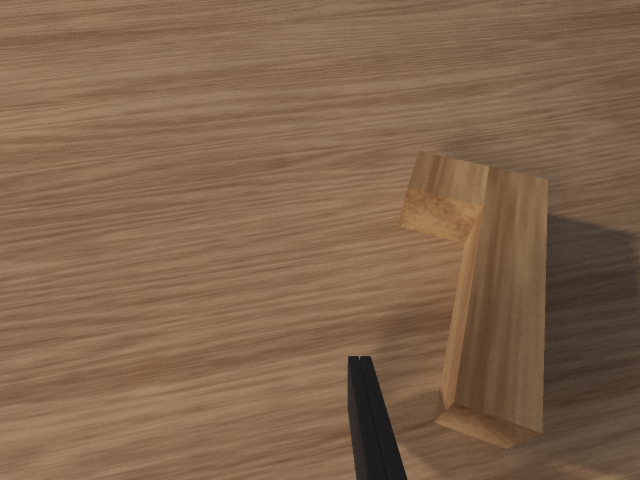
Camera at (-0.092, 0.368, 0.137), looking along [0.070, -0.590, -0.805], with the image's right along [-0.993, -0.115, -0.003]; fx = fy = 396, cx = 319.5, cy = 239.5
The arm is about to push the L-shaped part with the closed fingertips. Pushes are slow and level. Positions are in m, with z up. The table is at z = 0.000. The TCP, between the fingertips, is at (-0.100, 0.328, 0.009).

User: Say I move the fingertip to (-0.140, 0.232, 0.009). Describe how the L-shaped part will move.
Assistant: It slides, and turns clockwise by about 15° (seen from above).

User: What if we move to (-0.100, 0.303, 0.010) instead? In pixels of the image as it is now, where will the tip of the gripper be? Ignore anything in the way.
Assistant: (363, 307)

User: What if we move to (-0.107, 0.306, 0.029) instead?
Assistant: (391, 292)

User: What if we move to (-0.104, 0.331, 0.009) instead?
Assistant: (371, 393)

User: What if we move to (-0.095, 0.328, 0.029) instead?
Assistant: (346, 358)
